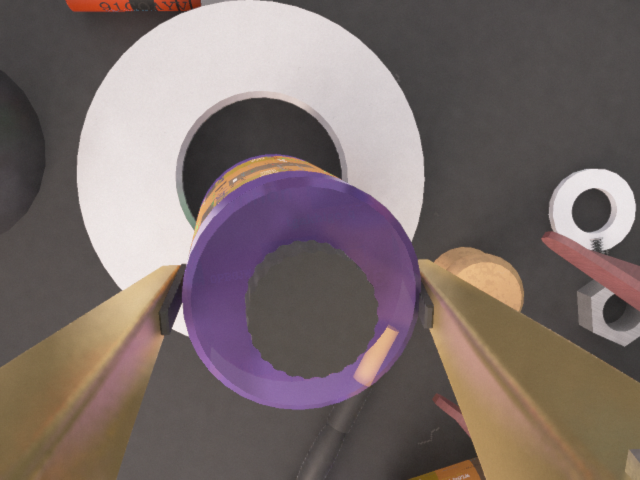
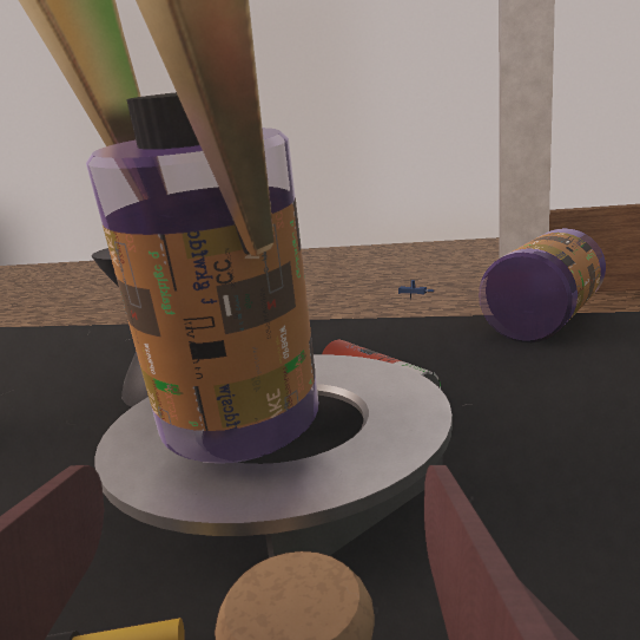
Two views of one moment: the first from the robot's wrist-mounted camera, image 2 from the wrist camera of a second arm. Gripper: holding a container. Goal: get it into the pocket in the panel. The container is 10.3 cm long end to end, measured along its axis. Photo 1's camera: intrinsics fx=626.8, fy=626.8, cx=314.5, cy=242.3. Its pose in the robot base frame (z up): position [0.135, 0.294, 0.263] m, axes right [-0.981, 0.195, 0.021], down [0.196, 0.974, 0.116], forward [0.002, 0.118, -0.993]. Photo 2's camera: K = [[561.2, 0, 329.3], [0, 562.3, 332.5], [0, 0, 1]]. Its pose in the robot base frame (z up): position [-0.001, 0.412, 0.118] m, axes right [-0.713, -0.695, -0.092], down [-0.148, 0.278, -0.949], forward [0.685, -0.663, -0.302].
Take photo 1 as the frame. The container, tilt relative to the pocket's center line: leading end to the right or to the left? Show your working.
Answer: Leading end at [273, 229]
50 mm back along its center line: [287, 259]
If it were straight, that would be at [265, 246]
The difference has a component of 21.8 px to the right
At about 3.51 px/mm, that's 21.8 / 3.51 = 6.2 mm
Its rear end leans asin(6.2 / 50) = 7° that way, so its leading end points to the left
Answer: left

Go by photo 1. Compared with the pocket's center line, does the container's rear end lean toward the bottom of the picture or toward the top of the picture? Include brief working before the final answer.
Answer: Leading end at [273, 229]
50 mm back along its center line: [287, 259]
If it were straight, that would be at [265, 246]
The difference has a component of 13.8 px toward the bottom of the picture
At about 3.48 px/mm, that's 13.8 / 3.48 = 4.0 mm
Its rear end leans asin(4.0 / 50) = 5° that way, so its leading end points toward the top of the picture
Answer: down

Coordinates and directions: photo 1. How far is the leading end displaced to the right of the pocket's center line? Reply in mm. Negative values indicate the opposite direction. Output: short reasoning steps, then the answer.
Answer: Leading end at [273, 229], pocket at [261, 178]
Gap along the axis ≈ 9.1 mm
Pushed straight in, it lands at [274, 227]
Its miss has a component of 12.3 px to the right
Scale that way ≈ 2.66 px/mm
Offset = 12.3 / 2.66 = 4.6 mm
Answer: +4.6

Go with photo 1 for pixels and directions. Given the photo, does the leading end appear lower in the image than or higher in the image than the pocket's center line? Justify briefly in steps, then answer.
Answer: Leading end at [273, 229], pocket at [261, 178]
Gap along the axis ≈ 9.1 mm
Pushed straight in, it lands at [274, 227]
Its miss has a component of 48.7 px toward the bottom of the picture
Scale that way ≈ 2.66 px/mm
Offset = 48.7 / 2.66 = 18.3 mm
Answer: lower
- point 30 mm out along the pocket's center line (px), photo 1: [256, 180]
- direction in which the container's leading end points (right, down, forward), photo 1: [-0.14, -0.19, 0.97]
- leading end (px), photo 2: [240, 415]
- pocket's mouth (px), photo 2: [282, 417]
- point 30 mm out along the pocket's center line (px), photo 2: [272, 341]
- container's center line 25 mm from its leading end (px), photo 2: [228, 351]
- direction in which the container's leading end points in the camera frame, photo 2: [0.09, 0.89, 0.44]
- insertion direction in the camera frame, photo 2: [0.09, 0.95, 0.30]
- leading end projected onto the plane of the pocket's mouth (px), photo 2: [244, 439]
